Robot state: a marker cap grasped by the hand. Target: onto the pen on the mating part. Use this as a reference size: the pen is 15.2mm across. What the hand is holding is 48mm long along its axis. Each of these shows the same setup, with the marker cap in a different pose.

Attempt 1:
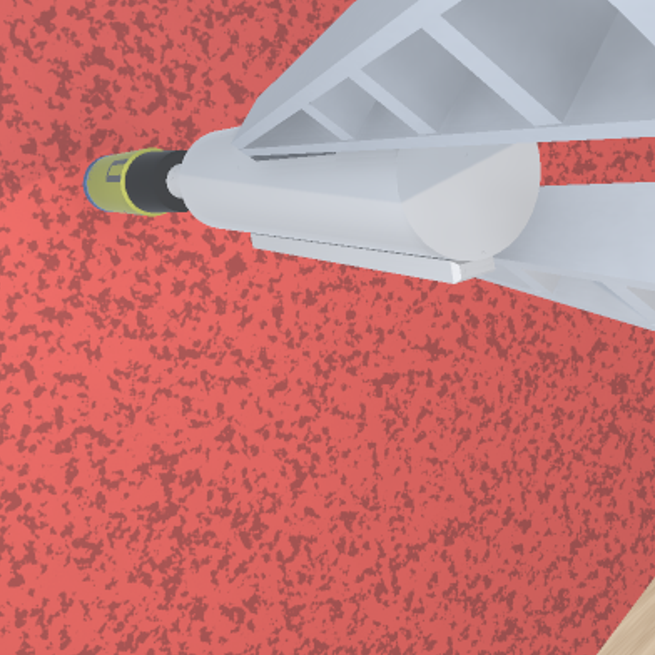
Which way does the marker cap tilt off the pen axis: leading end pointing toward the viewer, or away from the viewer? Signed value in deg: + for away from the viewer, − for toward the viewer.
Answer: 0

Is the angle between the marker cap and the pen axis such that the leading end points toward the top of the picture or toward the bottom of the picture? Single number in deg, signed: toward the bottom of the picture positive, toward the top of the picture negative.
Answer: 0

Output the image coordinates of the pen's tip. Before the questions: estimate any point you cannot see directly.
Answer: (206, 180)

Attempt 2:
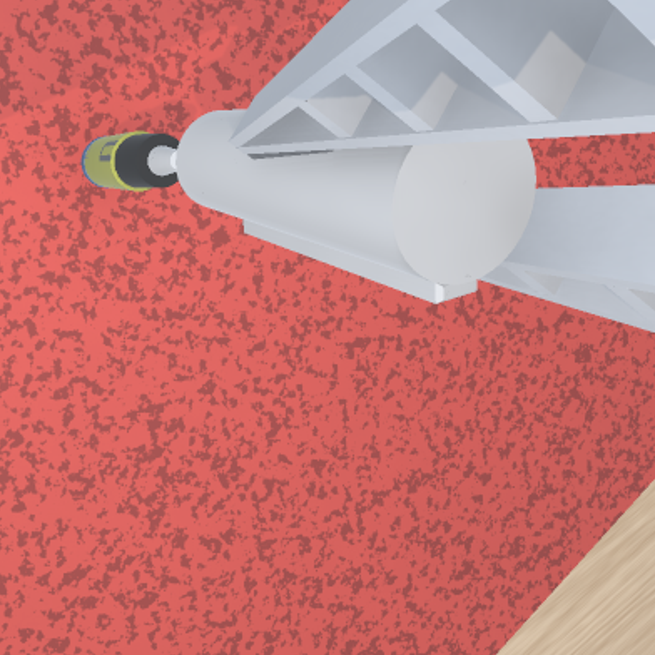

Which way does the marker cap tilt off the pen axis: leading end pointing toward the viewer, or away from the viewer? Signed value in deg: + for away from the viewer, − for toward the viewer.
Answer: -2

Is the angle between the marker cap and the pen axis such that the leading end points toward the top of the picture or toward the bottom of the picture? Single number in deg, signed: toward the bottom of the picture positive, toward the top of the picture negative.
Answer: -5

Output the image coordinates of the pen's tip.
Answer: (179, 160)

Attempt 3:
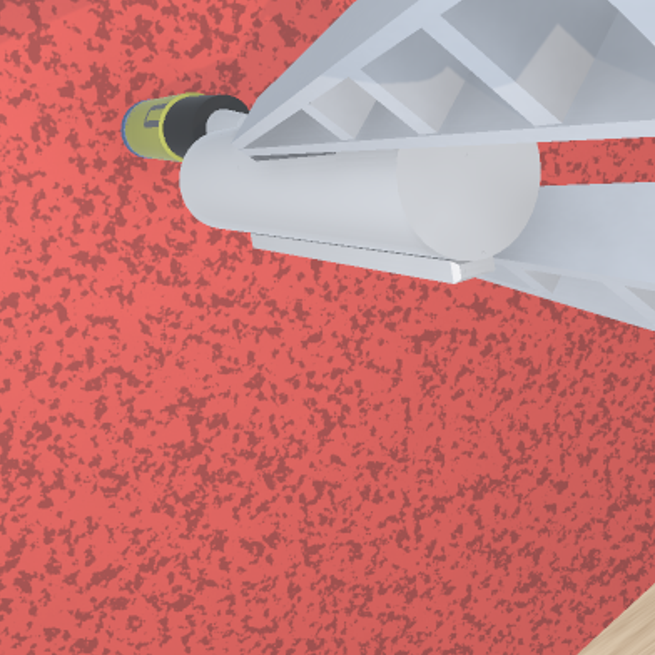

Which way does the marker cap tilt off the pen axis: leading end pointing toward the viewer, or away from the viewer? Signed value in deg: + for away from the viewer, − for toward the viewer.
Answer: -4

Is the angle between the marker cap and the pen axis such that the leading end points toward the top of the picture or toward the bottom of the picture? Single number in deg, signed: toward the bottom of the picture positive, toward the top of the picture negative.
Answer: 6

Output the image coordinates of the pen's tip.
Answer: (247, 126)

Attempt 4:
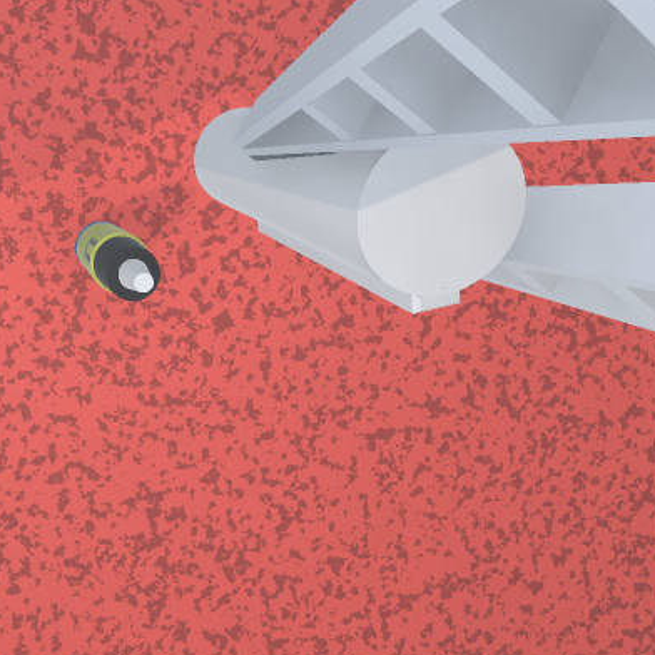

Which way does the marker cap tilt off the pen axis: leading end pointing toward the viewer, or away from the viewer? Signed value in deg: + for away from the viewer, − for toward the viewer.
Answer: -3

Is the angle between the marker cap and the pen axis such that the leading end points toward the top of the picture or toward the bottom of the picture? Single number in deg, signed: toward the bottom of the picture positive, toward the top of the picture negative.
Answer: -8

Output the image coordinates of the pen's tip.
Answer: (143, 282)

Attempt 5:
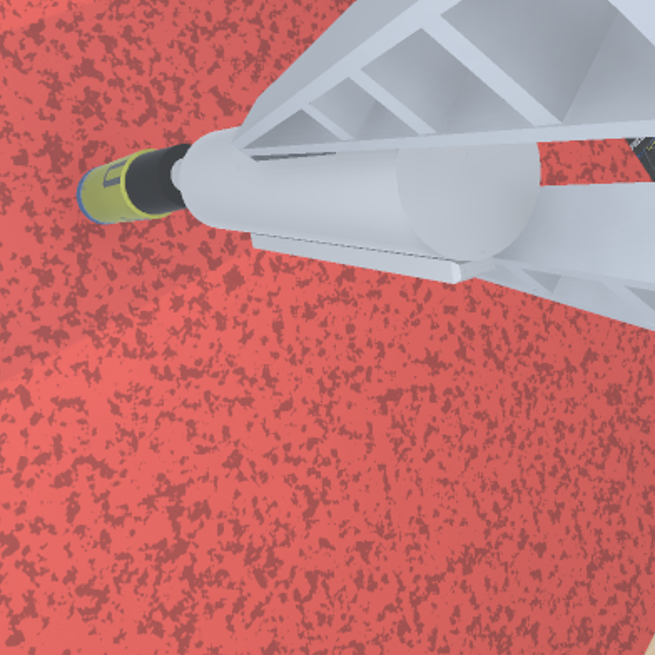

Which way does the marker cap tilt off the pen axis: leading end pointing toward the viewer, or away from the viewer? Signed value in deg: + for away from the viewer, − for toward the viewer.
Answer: 4

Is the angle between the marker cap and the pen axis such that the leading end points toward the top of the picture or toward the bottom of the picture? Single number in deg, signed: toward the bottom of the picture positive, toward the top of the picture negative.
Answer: -5

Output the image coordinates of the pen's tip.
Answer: (214, 168)

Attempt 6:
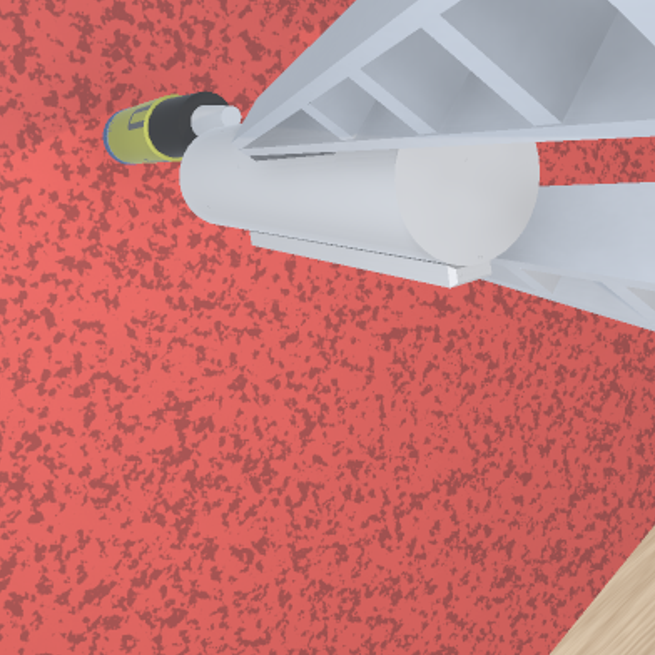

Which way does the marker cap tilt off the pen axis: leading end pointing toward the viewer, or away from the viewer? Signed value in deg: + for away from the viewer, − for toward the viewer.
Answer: 0

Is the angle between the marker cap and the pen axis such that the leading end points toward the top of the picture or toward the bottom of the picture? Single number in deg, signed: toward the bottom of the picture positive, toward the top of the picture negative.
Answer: 0

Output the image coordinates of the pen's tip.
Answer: (231, 117)

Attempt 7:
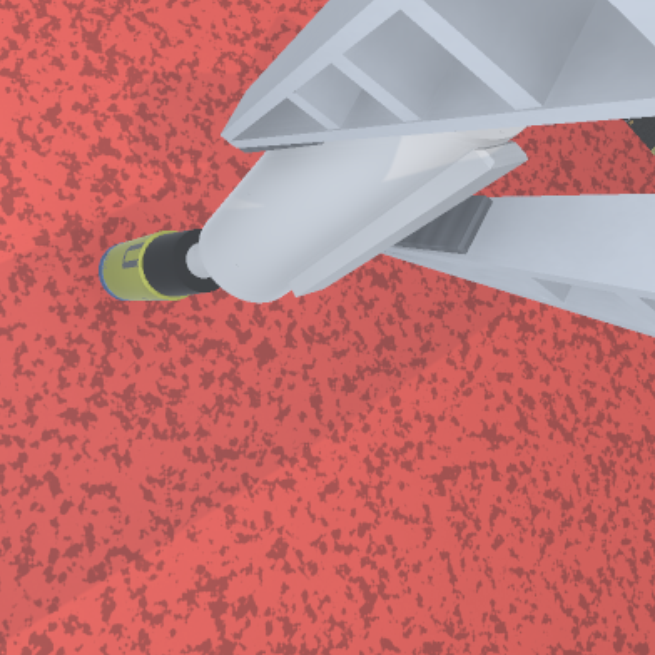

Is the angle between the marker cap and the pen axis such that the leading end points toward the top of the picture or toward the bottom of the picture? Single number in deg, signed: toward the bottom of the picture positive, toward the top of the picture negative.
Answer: 20

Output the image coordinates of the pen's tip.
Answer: (227, 256)

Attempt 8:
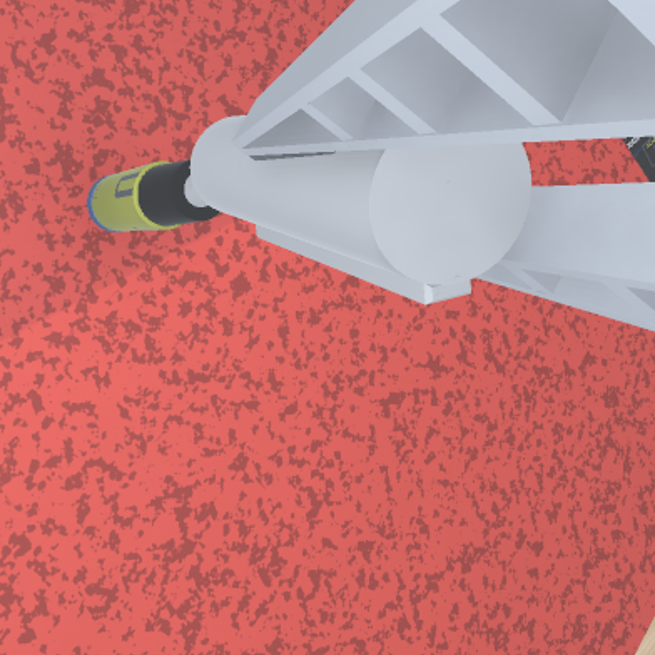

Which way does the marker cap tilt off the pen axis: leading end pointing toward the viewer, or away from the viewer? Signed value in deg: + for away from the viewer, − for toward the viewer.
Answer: 11

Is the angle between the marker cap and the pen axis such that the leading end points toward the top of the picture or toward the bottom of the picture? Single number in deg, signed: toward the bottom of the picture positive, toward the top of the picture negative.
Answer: -10

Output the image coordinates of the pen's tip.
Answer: (227, 185)
